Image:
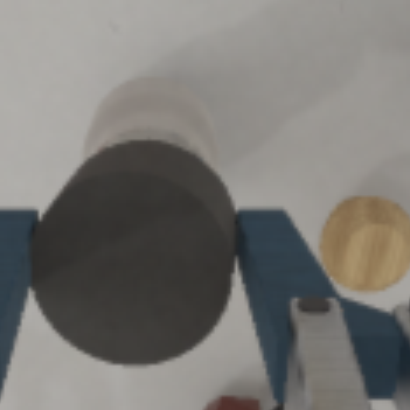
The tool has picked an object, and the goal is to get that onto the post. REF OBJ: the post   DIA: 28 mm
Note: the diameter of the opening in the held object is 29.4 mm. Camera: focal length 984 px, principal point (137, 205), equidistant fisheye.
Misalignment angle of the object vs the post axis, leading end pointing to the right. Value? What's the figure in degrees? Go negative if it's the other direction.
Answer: +6
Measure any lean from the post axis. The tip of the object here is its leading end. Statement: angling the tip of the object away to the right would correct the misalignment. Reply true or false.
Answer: false
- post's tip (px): (148, 191)
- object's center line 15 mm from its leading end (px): (136, 254)
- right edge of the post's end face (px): (211, 195)
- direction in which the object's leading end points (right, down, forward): [0.12, -0.27, 0.95]
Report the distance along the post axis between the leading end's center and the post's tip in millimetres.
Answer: Unclear at this size: about 25 to 47 mm. A closer look would settle it.
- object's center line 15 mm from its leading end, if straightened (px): (145, 254)
